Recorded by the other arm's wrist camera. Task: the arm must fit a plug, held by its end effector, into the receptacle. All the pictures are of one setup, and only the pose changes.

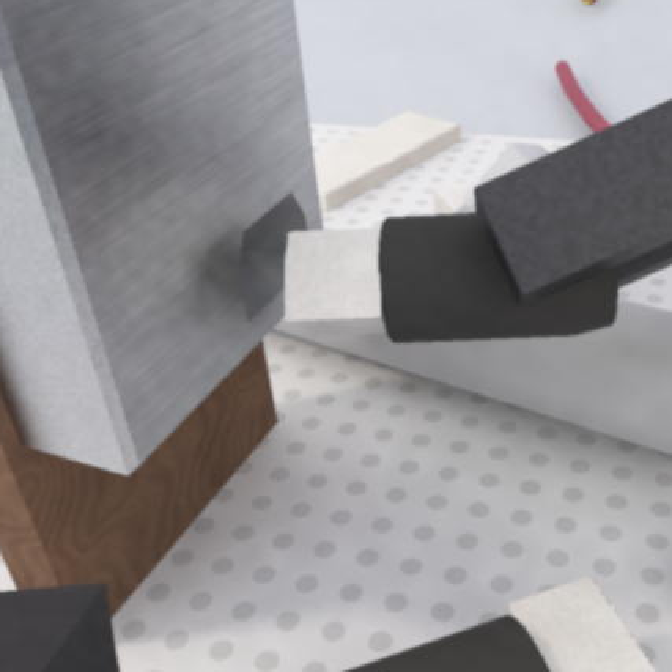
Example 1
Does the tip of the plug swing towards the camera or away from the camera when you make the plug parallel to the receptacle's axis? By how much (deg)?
Away, 17°
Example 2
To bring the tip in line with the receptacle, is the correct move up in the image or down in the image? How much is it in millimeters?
Up, 4.7 mm

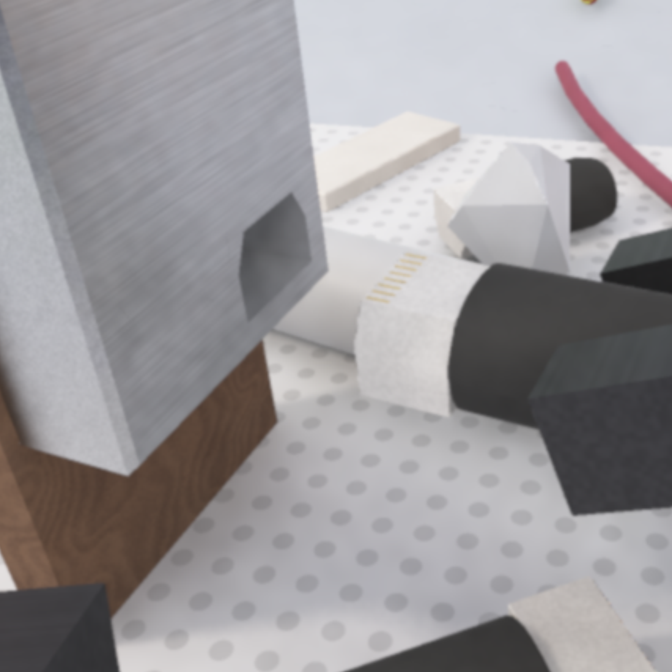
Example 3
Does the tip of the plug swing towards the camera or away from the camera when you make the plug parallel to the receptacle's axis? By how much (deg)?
Towards, 1°
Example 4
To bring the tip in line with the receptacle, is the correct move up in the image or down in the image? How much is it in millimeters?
Up, 6.7 mm

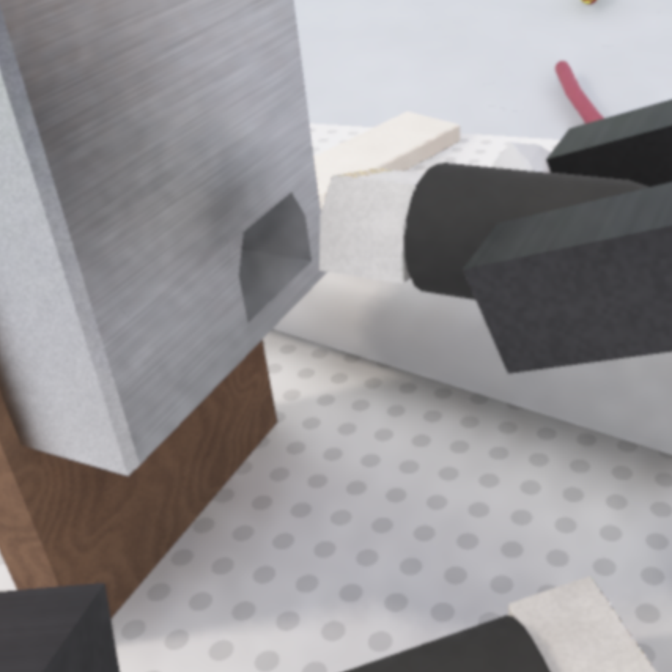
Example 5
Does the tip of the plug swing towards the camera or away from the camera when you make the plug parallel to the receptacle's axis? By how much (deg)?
Towards, 2°
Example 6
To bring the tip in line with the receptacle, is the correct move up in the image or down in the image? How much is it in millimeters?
Down, 7.8 mm

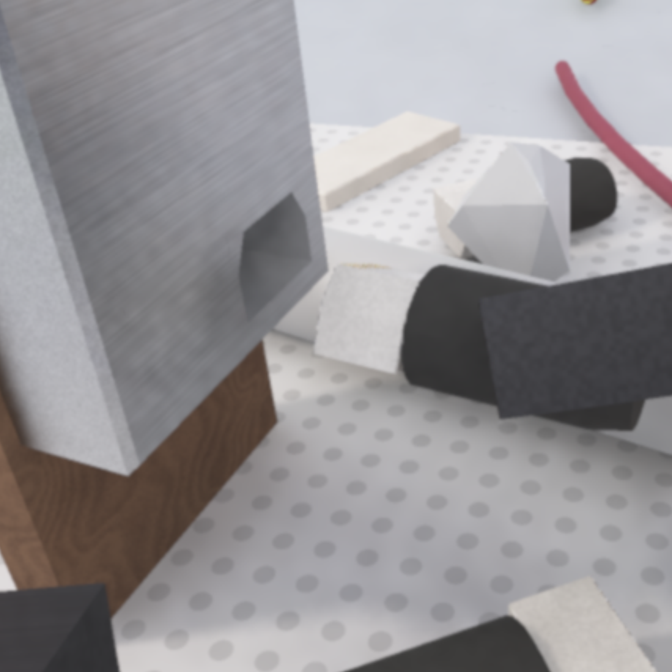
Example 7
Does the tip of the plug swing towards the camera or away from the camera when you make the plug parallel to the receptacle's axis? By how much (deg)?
Away, 1°
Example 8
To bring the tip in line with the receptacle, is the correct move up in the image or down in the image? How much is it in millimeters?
Up, 6.7 mm

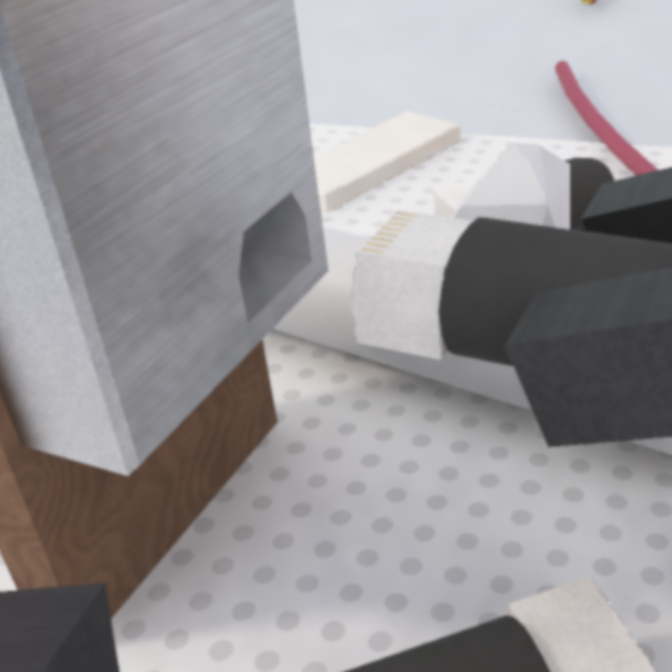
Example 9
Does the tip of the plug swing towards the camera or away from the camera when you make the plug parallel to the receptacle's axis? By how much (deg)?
0°
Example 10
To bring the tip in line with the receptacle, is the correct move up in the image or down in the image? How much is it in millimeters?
0.0 mm
